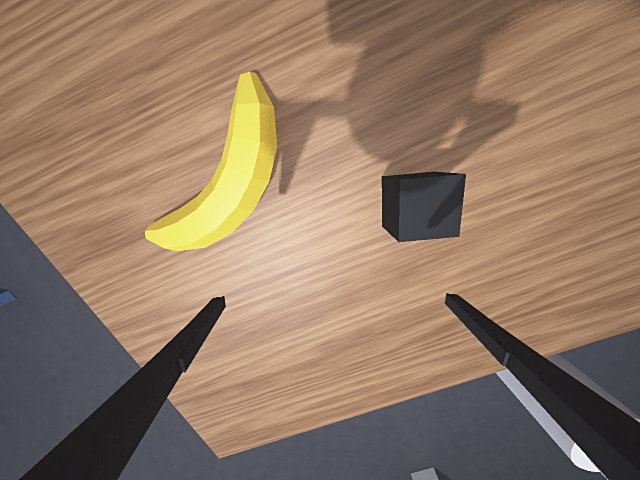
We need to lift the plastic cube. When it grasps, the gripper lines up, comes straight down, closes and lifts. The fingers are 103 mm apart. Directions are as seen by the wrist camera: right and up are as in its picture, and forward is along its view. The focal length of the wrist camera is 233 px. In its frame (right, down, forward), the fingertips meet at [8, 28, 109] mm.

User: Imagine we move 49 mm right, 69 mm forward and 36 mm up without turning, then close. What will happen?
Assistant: It slips out as the fingers close.

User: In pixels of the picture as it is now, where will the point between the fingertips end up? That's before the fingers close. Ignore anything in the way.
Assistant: [394, 229]

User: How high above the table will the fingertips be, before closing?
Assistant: 19 mm

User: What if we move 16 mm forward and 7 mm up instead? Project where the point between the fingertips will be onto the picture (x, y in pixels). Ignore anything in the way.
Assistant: [334, 278]

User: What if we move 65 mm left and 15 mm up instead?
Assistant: [196, 266]
